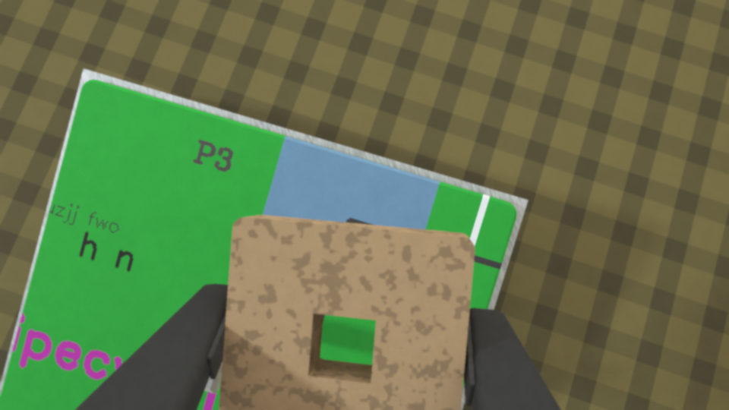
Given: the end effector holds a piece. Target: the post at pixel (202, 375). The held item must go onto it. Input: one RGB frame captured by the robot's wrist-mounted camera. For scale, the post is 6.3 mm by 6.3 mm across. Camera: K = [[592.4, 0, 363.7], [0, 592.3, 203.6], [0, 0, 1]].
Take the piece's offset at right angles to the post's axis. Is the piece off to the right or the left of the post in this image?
The right
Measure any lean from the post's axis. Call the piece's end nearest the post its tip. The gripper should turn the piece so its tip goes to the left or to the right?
So the tip goes to the left.
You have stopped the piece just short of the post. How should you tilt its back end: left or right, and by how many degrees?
Right, 3°
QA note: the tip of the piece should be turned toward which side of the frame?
Left
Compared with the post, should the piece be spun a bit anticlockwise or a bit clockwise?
clockwise
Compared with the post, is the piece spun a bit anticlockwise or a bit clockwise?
anticlockwise
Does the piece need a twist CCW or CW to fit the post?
It needs a 12° twist CW.
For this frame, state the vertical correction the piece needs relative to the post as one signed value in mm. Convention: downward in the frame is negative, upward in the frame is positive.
-9.8 mm
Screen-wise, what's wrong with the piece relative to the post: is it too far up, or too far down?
It's too far up on the screen.
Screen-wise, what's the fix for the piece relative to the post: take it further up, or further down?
Take it further down on the screen.
